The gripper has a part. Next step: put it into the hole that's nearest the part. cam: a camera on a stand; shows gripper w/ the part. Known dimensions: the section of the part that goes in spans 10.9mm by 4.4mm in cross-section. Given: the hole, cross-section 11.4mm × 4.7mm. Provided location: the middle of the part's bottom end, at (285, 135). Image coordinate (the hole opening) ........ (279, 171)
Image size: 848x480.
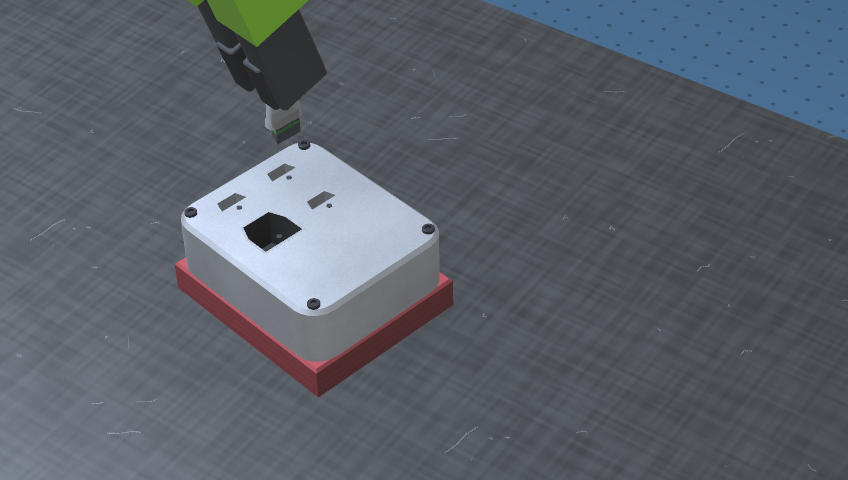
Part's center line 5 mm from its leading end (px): (284, 124)
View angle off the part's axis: 52.9°
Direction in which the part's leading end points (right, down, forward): [0.03, 0.76, 0.65]
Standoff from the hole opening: 17 mm
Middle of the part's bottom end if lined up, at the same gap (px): (276, 134)
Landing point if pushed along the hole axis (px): (288, 172)
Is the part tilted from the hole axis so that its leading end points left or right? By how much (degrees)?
0.4° right
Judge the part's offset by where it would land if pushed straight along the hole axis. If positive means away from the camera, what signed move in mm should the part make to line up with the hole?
+1 mm
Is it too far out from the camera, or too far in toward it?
Too far in toward the camera, 1 mm.
